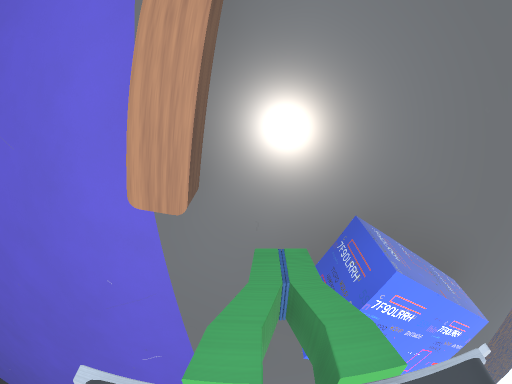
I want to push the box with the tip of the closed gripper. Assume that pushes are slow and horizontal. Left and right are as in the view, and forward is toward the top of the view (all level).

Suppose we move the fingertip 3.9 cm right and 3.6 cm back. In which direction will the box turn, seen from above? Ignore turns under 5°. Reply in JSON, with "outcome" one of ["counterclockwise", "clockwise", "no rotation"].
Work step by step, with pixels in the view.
The push goes from [279, 267] to [353, 320].
In the view, it goes mostly right.
The center of mass is at [402, 313]. Projected to the push's height, it's at [406, 321].
The push's line passes below the center of mass.
Pushing right, below the center of mass, turns it counterclockwise.
Answer: {"outcome": "counterclockwise"}
